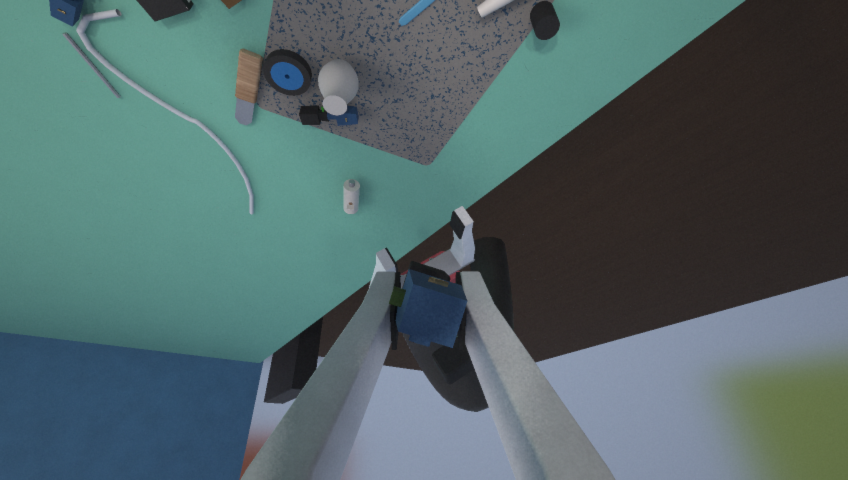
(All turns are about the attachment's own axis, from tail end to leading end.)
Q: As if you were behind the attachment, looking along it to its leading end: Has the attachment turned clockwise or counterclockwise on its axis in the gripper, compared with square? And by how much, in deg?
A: clockwise, 18 degrees
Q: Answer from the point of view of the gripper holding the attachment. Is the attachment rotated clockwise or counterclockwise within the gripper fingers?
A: clockwise
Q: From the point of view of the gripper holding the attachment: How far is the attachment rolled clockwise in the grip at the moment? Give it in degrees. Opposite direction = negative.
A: 18
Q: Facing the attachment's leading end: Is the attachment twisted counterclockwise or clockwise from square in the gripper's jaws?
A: counterclockwise
